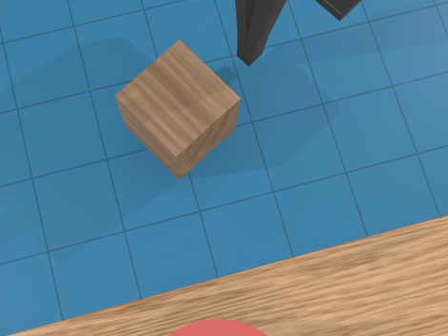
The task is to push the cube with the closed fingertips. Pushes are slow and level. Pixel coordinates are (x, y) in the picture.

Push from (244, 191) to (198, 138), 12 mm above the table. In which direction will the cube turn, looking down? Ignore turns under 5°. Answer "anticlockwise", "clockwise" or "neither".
neither
